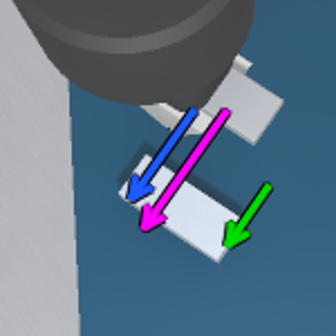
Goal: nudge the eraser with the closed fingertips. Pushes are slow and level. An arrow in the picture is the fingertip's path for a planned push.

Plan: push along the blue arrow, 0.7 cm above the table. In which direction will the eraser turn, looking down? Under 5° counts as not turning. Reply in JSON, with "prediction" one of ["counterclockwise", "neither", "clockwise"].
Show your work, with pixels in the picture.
The push goes from (193, 111) to (132, 197).
In the picture, it goes mostly down.
The center of mass is at (182, 209).
The push's line passes left of the center of mass.
Pushing down, left of the center of mass, turns it counterclockwise.
Answer: {"prediction": "counterclockwise"}
